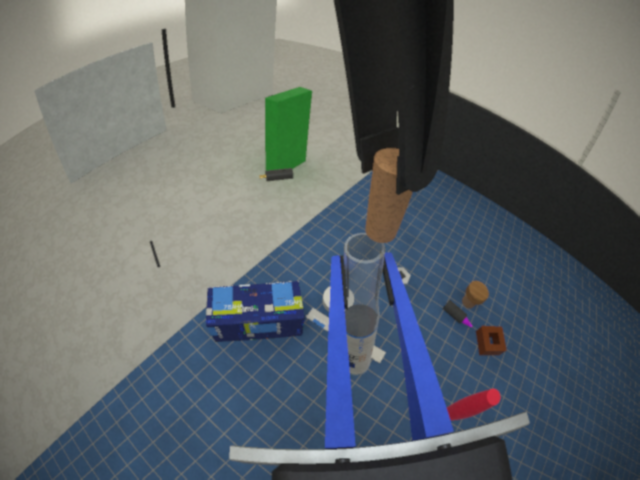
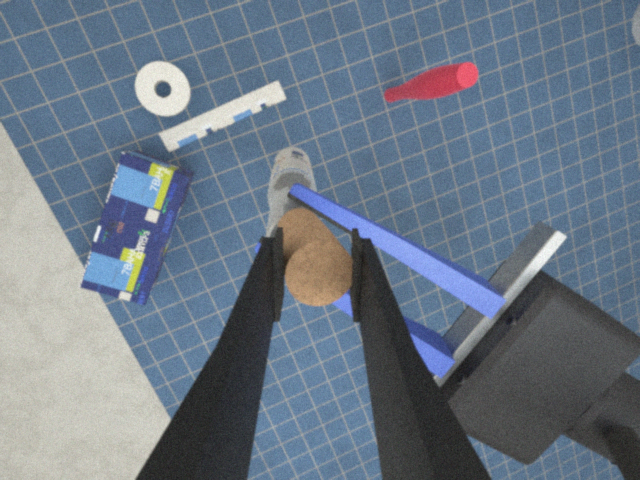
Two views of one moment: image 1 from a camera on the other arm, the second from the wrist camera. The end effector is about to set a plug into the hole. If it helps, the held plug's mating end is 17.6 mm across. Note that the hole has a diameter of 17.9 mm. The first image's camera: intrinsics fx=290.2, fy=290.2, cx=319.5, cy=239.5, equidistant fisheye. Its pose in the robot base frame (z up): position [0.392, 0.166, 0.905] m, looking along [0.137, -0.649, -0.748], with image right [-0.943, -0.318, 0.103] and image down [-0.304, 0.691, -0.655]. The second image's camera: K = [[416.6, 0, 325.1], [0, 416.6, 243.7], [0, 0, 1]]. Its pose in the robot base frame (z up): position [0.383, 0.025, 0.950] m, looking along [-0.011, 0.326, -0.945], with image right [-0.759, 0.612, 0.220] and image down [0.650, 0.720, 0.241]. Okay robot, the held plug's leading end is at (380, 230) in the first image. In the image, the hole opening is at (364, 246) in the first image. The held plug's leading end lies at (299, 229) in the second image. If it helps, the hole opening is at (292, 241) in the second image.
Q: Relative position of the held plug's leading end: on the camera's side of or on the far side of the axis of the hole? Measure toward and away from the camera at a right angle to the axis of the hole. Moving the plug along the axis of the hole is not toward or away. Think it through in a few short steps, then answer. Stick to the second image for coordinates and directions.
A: The second image: leading end at (299, 229), hole at (292, 241)
The first image: leading end at (380, 230), hole at (364, 246)
Let g be the gap along the axis, d the offset away from the second image's camera, and s the offset to the right in the second image
s ≈ 2.5 mm
In the second image it looks -4.4 mm out along the axis: 0.35 g + 0.94 d - 0.02 s = -4.4
In the first image it looks 8.2 mm out along the axis: 0.68 g - 0.49 d - 0.54 s = 8.2
Solving: g = 8.4 mm, d = -7.8 mm
=> Camera's side
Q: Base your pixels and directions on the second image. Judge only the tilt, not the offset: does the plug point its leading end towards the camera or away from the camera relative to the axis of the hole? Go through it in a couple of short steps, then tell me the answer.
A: Leading end at (299, 229)
30 mm back along its center line: (313, 259)
If it were straight, that would be at (300, 263)
The difference has a component of 2.9 px towards the camera
At about 3.19 px/mm, that's 2.9 / 3.19 = 0.9 mm
Its tail end leans asin(0.9 / 30) = 2° that way, so its leading end points away from the camera
=> Away
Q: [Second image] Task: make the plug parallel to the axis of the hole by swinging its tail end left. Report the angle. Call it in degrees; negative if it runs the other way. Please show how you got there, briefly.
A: Leading end at (299, 229)
30 mm back along its center line: (313, 259)
If it were straight, that would be at (300, 263)
The difference has a component of 12.7 px right
At about 3.47 px/mm, that's 12.7 / 3.47 = 3.7 mm
Its tail end leans asin(3.7 / 30) = 7° that way, so its leading end points left
=> 7
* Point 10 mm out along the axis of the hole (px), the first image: (365, 232)
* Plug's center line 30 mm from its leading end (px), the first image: (392, 182)
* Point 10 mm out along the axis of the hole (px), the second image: (292, 251)
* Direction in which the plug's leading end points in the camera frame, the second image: [-0.20, -0.32, 0.93]
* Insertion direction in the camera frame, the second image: [-0.07, -0.36, 0.93]
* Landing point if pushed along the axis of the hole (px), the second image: (298, 221)
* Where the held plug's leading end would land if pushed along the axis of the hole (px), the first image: (379, 242)
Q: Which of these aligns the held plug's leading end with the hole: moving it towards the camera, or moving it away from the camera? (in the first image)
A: Towards
